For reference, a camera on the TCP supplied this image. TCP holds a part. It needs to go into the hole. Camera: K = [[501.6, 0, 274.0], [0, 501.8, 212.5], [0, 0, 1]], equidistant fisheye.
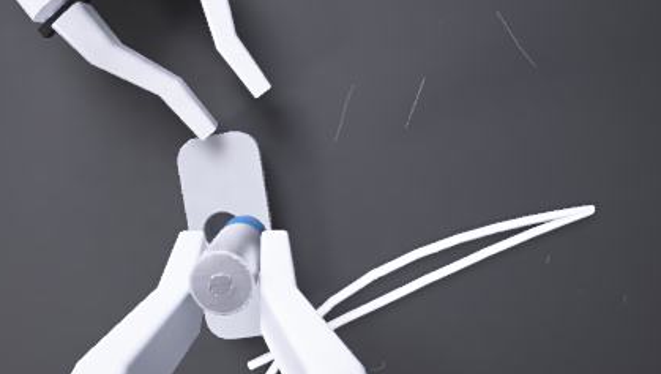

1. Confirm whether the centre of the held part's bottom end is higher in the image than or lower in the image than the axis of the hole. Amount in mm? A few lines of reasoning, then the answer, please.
Leading end at [245, 237], hole at [223, 231]
Gap along the axis ≈ 41.0 mm
Pushed straight in, it lands at [250, 221]
Its miss has a component of 10.8 px up in the image
Scale that way ≈ 2.06 px/mm
Offset = 10.8 / 2.06 = 5.2 mm
Final answer: higher, 5.2 mm
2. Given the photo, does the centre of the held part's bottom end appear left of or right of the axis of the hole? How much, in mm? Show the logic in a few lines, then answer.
Leading end at [245, 237], hole at [223, 231]
Gap along the axis ≈ 41.0 mm
Pushed straight in, it lands at [250, 221]
Its miss has a component of 27.1 px right
Scale that way ≈ 2.08 px/mm
Offset = 27.1 / 2.08 = 13.0 mm
Final answer: right, 13.0 mm
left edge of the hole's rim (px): [204, 231]
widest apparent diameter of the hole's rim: 39 px
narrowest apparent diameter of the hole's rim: 38 px
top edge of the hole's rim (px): [223, 212]
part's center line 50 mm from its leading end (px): [228, 270]
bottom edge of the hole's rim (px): [223, 251]
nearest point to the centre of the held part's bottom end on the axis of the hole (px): [212, 250]
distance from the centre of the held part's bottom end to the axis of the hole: 14.0 mm
